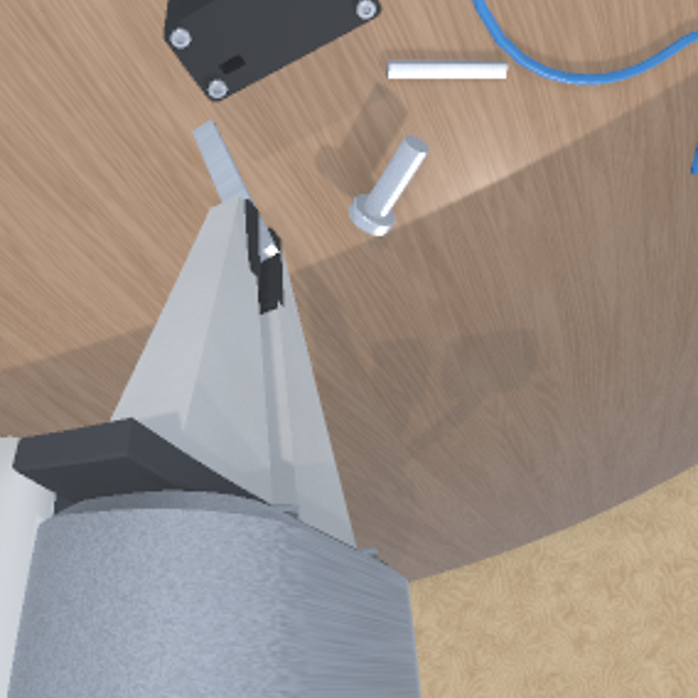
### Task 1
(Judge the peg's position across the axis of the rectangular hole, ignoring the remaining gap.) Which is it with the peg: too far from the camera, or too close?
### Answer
Too far from the camera, 9.9 mm.
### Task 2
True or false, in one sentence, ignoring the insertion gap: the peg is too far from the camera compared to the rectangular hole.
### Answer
True, it is too far from the camera.
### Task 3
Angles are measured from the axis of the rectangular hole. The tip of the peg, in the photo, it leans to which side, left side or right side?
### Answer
left
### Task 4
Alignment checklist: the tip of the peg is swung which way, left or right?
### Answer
left
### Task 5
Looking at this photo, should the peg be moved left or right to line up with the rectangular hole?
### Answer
It should be moved right.
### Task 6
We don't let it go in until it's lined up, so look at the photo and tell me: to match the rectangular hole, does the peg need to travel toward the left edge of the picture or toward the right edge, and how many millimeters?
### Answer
Toward the right edge, 10.4 mm
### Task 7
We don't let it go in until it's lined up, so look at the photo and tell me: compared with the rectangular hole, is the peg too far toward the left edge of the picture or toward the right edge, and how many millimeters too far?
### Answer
Toward the left edge, 10.4 mm
